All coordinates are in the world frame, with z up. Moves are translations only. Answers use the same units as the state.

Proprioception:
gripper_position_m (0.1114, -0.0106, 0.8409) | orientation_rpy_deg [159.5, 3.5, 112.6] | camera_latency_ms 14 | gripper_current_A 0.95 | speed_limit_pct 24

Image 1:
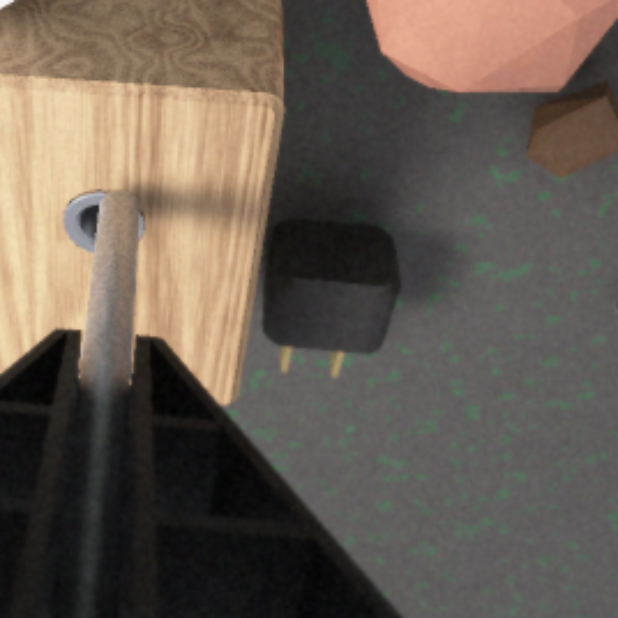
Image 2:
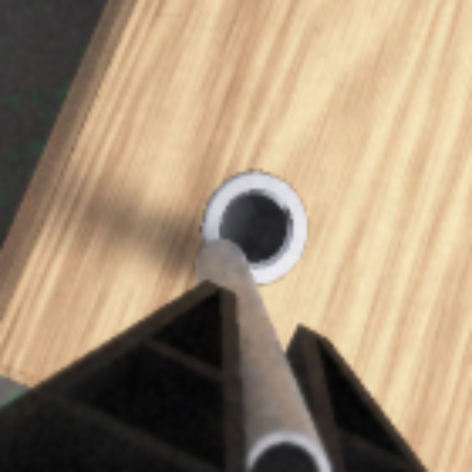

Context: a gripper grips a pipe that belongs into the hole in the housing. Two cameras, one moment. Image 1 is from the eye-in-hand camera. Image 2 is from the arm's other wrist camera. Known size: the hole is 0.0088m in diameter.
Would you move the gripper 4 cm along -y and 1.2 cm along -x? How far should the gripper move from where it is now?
(-0.0120, -0.0400, 0.0000)
